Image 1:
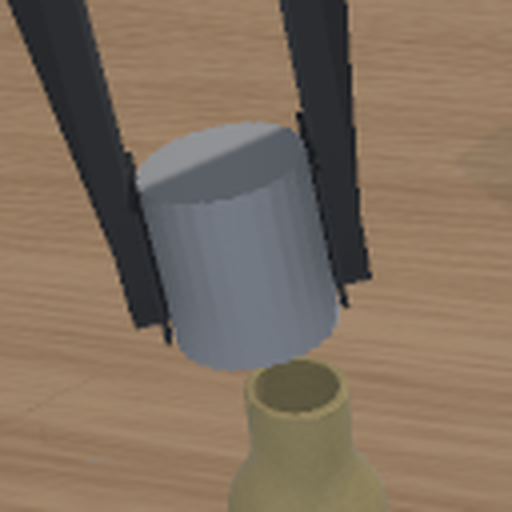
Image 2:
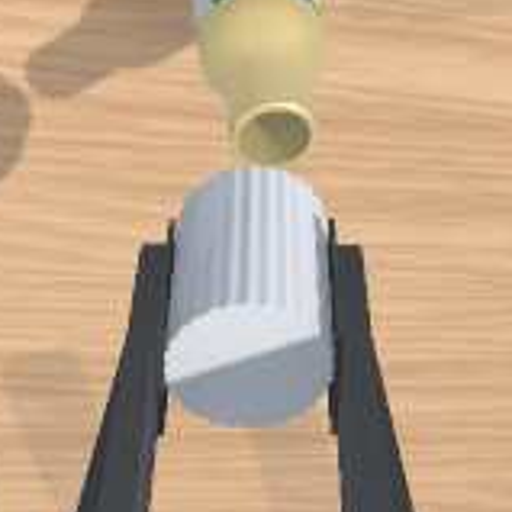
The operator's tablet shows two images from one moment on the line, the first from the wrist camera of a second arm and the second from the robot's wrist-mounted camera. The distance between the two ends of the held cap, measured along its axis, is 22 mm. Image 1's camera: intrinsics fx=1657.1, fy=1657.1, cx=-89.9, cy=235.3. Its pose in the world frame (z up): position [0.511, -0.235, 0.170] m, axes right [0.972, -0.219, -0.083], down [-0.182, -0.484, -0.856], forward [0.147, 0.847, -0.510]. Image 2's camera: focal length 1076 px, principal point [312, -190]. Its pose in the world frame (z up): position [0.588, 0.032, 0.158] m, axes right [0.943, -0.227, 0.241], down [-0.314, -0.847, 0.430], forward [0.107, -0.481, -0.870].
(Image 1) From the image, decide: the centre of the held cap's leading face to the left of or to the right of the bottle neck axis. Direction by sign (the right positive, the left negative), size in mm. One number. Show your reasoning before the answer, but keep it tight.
Leading end at [257, 324], bottle neck at [296, 386]
Gap along the axis ≈ 12.3 mm
Pushed straight on, it lands at [265, 404]
Its miss has a component of 32.2 px to the left
Scale that way ≈ 8.26 px/mm
Offset = 32.2 / 8.26 = 3.9 mm
Answer: -3.9
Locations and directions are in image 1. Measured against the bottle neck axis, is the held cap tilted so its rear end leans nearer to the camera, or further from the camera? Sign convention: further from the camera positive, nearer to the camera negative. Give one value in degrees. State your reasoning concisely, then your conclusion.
If it were straight, the held cap would be seen about 54° from end-on
It's seen about 59° from end-on
Its rear end leans 59 - 54 = 5° further from the camera, so its leading end points nearer to the camera
Answer: 5
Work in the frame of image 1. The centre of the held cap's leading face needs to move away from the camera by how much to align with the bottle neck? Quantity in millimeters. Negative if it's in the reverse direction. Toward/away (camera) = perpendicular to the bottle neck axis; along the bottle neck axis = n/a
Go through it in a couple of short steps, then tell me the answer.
Image 1: leading end at [257, 324], bottle neck at [296, 386]
Image 2: leading end at [252, 224], bottle neck at [274, 138]
Let g be the gap along the axis, d the offset away from image 1's camera, and s the offset to the right in image 1
s ≈ -3.9 mm
In image 1 it looks 7.6 mm out along the axis: 0.78 g + 0.62 d + 0.01 s = 7.6
In image 2 it looks 10.3 mm out along the axis: 0.71 g - 0.69 d + 0.14 s = 10.3
Solving: g = 12.3 mm, d = -3.1 mm
Answer: 3.1
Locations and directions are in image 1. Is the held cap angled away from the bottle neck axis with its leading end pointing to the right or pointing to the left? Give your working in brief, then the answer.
Leading end at [257, 324]
20 mm back along its center line: [222, 178]
If it were straight, that would be at [242, 182]
The difference has a component of 19.5 px to the left
At about 8.97 px/mm, that's 19.5 / 8.97 = 2.2 mm
Its rear end leans asin(2.2 / 20) = 6° that way, so its leading end points to the right
Answer: Right
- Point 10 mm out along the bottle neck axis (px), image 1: [290, 321]
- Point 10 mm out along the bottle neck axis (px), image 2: [282, 193]
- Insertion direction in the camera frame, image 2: [-0.13, -0.46, 0.88]
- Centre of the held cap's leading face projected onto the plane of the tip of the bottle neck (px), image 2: [245, 155]
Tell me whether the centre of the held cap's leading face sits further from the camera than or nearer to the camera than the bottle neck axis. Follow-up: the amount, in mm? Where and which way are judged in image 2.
Further, 2.4 mm
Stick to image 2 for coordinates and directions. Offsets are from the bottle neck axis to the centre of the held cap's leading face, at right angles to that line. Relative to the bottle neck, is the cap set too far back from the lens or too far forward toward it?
Too far back from the lens, 2.4 mm.
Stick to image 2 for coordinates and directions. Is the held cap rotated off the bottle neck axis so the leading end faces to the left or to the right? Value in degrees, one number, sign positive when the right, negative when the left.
5
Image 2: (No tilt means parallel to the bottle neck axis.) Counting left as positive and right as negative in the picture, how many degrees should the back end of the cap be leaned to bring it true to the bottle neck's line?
-5°
